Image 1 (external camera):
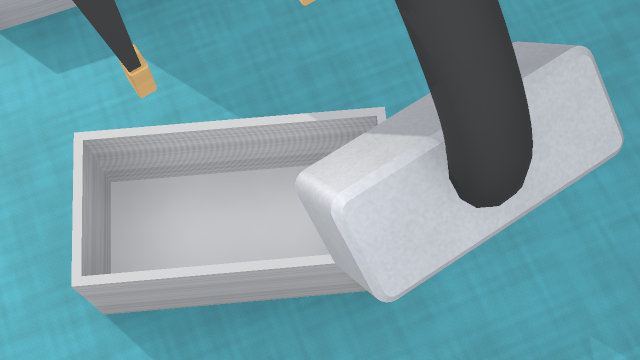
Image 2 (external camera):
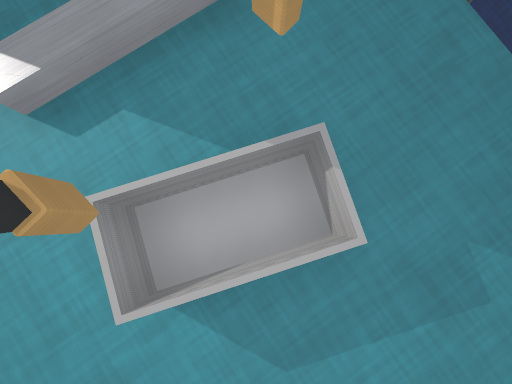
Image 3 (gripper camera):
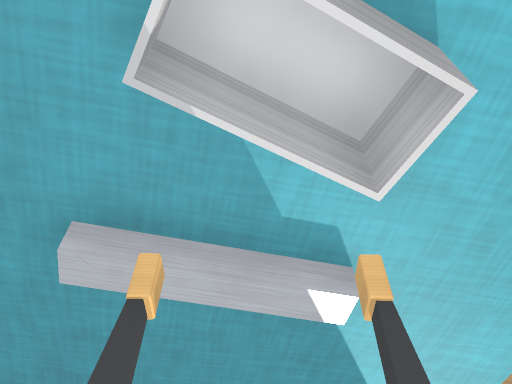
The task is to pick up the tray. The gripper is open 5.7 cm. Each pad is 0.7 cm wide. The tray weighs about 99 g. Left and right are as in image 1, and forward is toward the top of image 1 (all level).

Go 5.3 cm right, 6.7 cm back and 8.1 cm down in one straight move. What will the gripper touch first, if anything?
Nothing
